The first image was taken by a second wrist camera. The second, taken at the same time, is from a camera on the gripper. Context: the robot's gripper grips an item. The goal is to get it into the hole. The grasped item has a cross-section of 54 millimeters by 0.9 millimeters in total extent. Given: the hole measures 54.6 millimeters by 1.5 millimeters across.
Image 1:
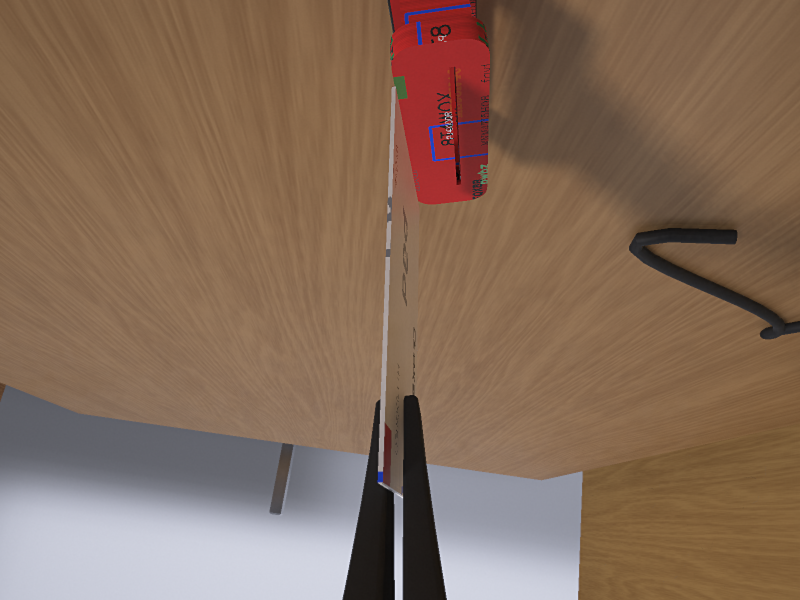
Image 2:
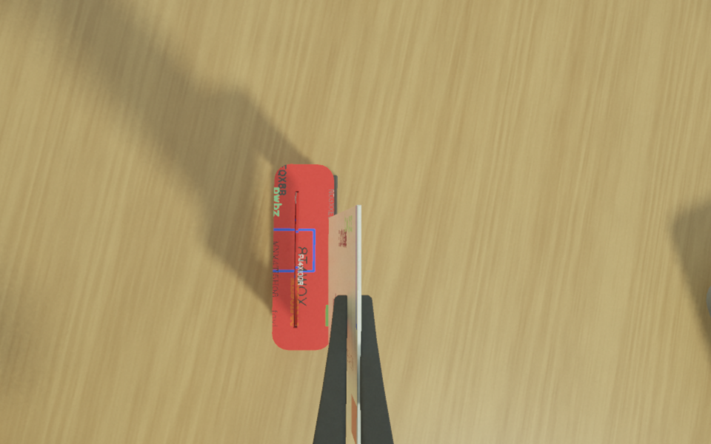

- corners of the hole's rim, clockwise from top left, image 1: (449, 69), (455, 69), (461, 183), (456, 183)
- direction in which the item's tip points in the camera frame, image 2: [-0.12, 0.03, 0.99]
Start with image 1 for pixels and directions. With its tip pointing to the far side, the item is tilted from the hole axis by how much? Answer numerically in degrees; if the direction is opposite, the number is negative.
0.7
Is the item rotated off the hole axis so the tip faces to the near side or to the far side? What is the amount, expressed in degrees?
far side, 0.7 degrees
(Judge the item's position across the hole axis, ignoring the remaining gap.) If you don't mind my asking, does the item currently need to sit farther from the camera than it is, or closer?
farther
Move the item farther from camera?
Yes
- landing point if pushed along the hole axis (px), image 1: (404, 116)
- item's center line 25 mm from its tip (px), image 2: (335, 296)
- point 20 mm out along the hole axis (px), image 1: (462, 195)
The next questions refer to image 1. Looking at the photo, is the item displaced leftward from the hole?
Yes
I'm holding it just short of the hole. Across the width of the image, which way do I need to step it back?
To the right.
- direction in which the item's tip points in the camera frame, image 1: [0.03, -0.94, 0.35]
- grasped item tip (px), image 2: (329, 289)
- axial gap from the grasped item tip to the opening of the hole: 13 mm
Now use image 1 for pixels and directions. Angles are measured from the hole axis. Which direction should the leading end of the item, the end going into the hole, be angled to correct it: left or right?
left
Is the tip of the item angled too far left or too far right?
Too far right
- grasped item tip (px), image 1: (407, 156)
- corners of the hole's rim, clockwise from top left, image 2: (295, 193), (298, 193), (297, 325), (293, 325)
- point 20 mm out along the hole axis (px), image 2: (292, 260)
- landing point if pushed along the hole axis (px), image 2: (329, 287)
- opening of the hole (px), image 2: (296, 259)
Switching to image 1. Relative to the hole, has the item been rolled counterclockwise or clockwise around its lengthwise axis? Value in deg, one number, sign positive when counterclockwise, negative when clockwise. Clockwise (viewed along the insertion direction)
0.5
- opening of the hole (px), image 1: (456, 134)
